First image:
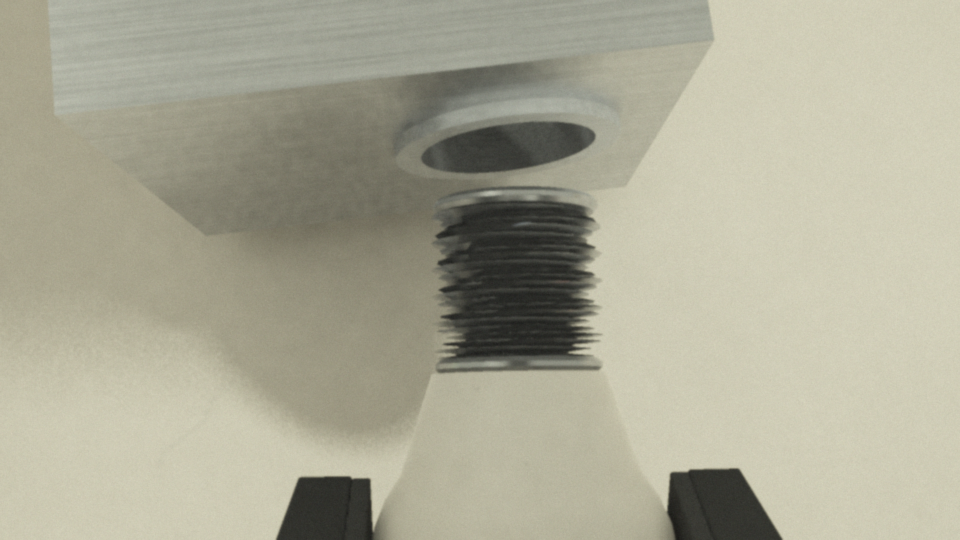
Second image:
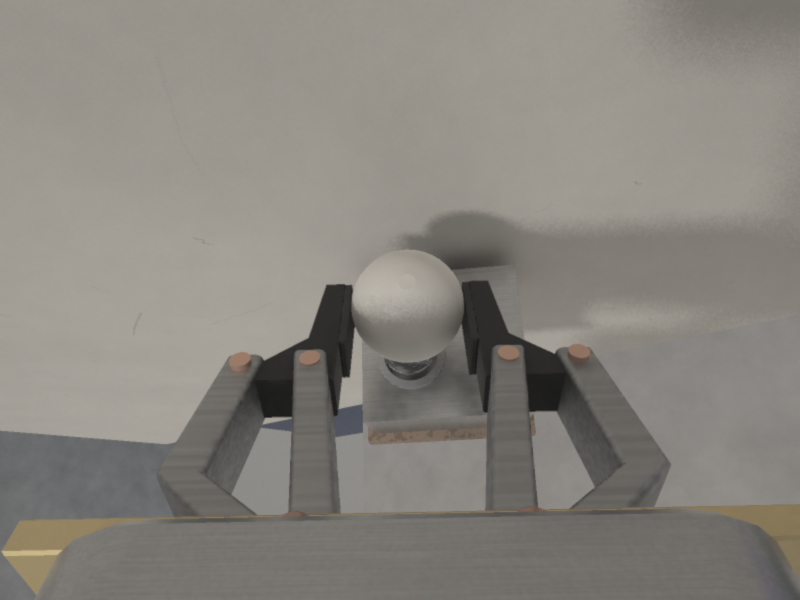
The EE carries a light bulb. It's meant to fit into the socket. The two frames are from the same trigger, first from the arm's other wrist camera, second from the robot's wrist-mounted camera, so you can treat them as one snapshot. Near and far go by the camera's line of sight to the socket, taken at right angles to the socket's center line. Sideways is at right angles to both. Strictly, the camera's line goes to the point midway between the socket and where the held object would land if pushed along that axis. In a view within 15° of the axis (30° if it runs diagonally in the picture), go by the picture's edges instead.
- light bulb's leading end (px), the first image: (515,201)
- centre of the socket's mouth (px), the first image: (508,149)
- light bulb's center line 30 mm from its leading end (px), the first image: (521,509)
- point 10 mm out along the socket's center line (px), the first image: (521,246)
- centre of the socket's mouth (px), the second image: (410,354)
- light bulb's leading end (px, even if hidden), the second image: (408,350)
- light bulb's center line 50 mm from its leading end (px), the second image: (407,282)
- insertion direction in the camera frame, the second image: [0.12, 0.36, 0.92]
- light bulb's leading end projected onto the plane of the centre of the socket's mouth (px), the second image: (410,354)
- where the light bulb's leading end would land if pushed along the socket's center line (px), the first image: (508,148)

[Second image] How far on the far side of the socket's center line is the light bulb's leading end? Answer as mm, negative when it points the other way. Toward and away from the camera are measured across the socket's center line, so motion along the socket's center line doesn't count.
-0.2

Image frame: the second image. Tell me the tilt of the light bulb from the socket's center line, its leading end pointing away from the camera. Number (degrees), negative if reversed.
0

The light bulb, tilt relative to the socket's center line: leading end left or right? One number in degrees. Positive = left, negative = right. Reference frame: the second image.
6

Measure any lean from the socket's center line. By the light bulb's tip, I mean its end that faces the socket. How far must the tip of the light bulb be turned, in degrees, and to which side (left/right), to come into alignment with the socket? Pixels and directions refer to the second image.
6 degrees, right

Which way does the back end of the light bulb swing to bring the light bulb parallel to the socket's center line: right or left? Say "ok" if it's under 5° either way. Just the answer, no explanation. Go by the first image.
right
